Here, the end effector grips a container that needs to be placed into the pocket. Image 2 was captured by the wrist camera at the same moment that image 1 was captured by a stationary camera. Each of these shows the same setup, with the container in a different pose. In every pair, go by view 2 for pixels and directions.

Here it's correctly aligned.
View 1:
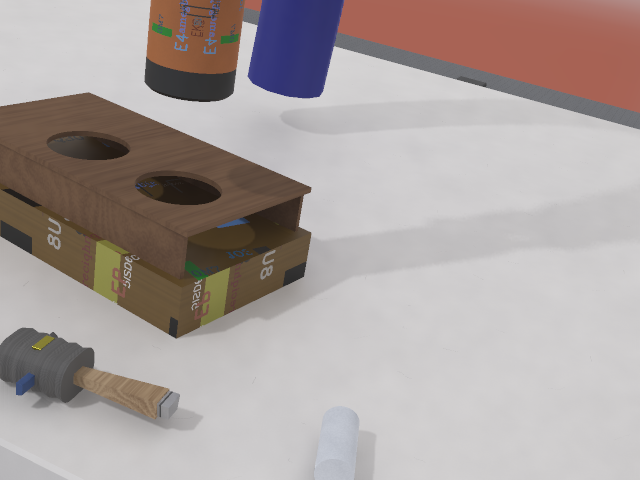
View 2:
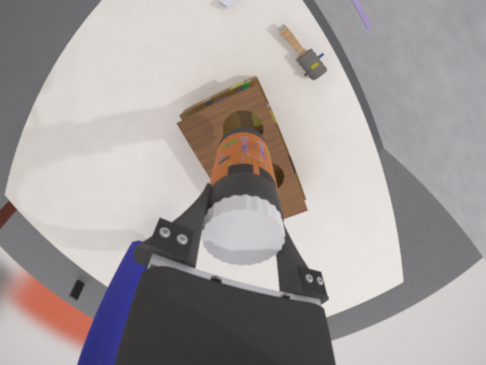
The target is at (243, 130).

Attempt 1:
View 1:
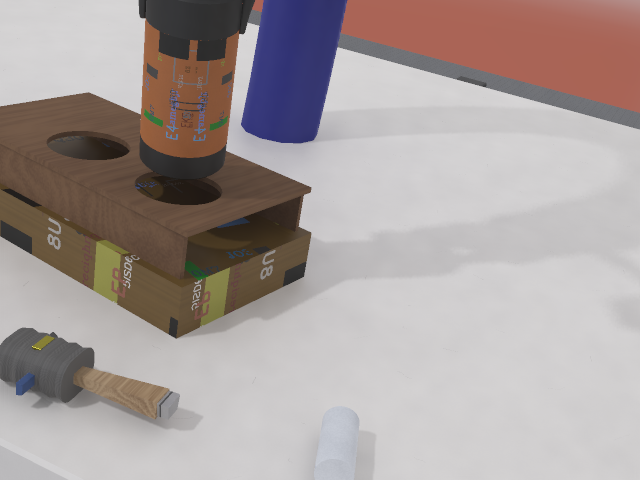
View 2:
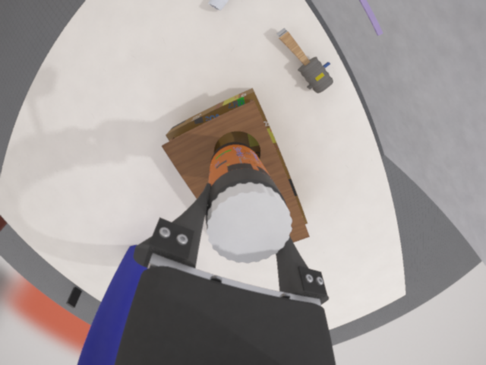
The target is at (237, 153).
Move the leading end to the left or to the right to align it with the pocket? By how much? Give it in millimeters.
2.5 mm right
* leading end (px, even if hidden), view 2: (234, 165)

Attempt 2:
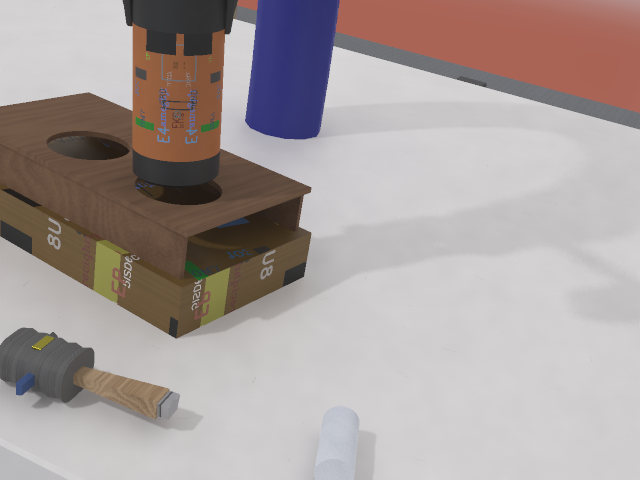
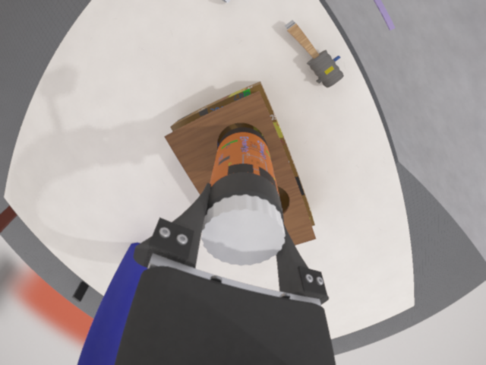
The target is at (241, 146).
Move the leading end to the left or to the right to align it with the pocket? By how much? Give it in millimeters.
2.5 mm left
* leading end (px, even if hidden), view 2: (243, 150)

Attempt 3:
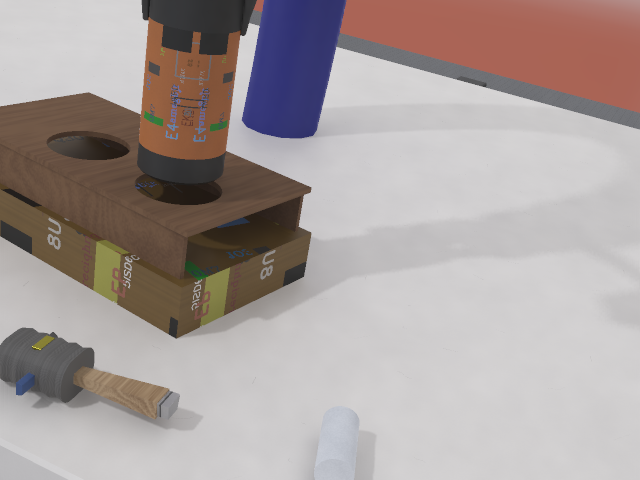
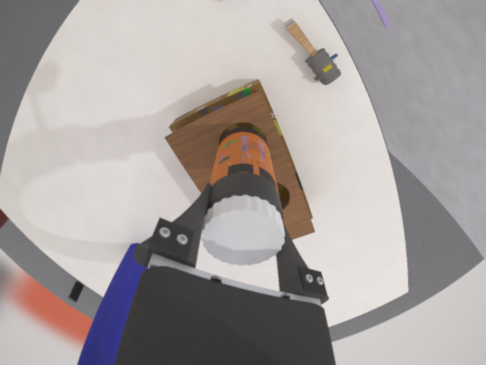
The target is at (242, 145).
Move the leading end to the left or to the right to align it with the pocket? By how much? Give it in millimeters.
0.4 mm left
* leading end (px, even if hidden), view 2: (243, 149)

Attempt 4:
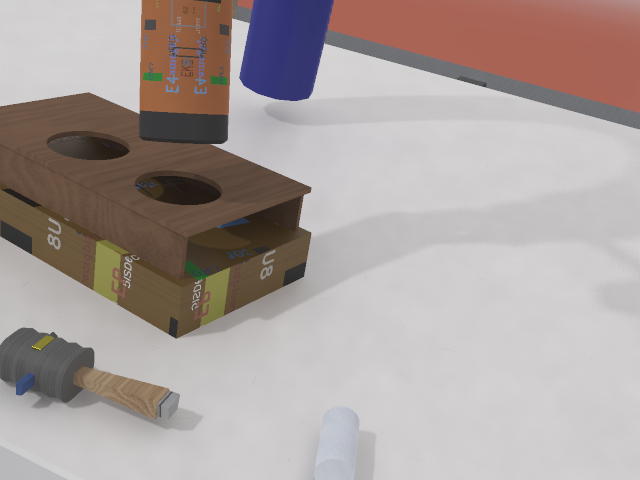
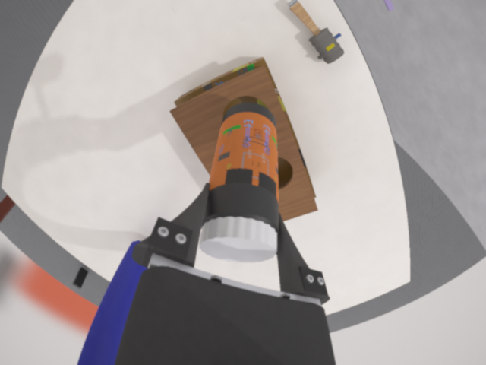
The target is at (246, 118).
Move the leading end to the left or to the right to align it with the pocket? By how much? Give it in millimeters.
2.8 mm left
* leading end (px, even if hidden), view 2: (249, 123)

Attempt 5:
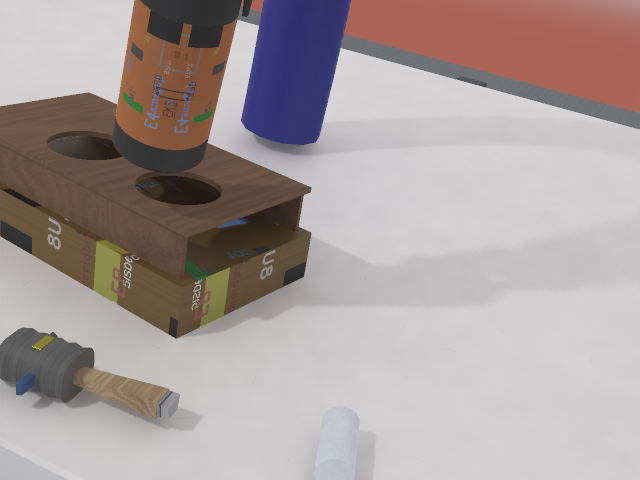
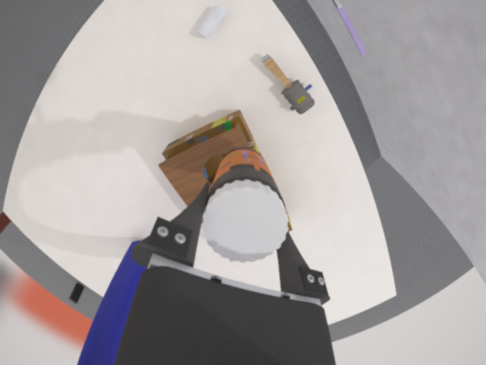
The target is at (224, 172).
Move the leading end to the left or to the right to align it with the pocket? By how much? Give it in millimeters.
21.5 mm left
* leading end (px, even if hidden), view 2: (243, 170)
